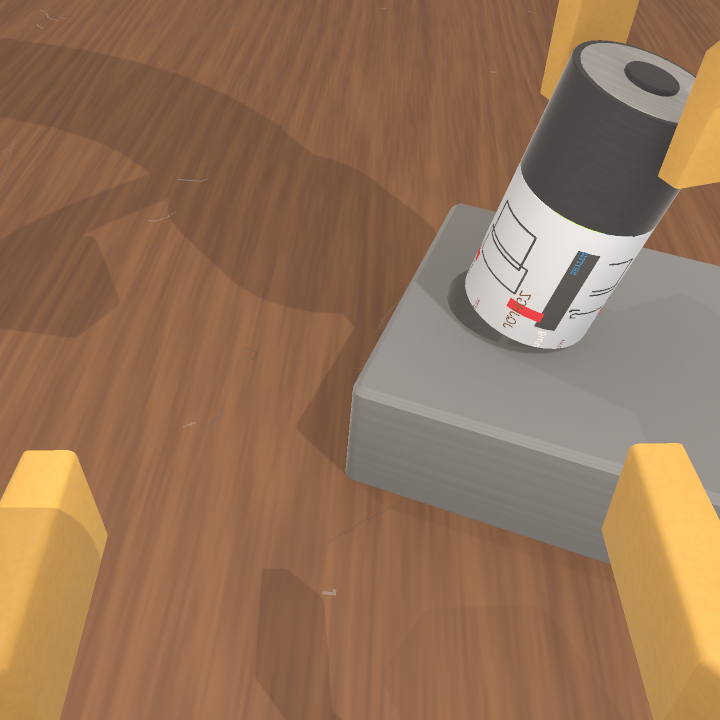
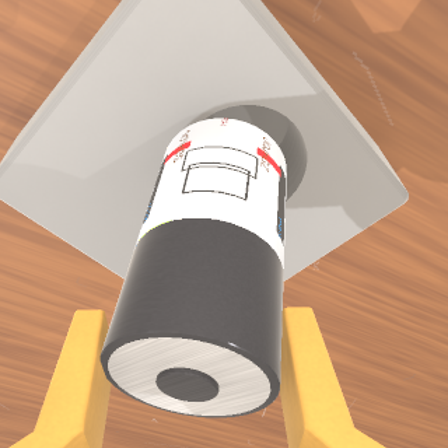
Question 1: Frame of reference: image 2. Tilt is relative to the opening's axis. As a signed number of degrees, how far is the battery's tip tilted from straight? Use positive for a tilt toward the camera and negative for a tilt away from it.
+6°

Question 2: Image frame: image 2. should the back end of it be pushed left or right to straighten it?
right

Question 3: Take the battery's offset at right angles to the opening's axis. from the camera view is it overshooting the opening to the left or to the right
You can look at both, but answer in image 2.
to the left

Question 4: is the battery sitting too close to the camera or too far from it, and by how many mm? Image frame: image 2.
too close to the camera, 2 mm
